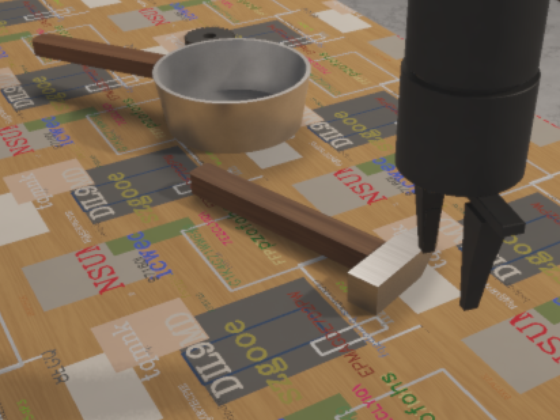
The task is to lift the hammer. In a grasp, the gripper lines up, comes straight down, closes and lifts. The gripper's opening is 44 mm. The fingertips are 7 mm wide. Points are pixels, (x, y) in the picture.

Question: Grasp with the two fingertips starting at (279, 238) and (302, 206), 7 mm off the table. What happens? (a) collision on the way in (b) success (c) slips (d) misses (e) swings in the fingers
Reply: e
